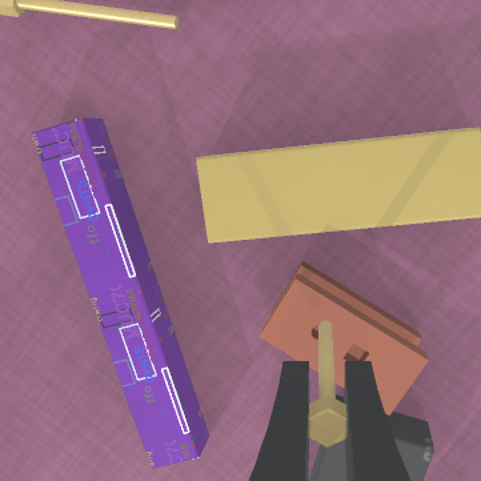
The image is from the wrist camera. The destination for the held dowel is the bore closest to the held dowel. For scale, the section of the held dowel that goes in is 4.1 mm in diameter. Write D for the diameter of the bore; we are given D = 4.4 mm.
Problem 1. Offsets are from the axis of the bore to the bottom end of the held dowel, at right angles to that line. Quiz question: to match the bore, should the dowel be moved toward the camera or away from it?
Away from it

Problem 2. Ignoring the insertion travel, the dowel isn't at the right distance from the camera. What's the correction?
Move it farther from the camera.

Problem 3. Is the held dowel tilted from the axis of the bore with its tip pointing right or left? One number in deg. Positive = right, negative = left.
-4

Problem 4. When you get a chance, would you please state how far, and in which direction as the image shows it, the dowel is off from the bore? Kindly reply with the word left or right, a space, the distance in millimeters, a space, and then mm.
right 1.8 mm

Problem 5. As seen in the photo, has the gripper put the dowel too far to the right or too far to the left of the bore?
It has put it too far to the right.

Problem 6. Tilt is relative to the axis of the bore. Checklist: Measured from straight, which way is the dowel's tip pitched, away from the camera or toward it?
The tip is pitched 3° toward the camera.
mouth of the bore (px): (318, 332)
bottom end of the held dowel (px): (325, 326)
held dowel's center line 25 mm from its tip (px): (326, 361)
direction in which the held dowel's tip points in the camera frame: [0.00, -0.28, 0.96]
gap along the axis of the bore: 4.1 mm
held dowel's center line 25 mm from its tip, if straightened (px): (320, 355)
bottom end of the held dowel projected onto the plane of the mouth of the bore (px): (326, 322)
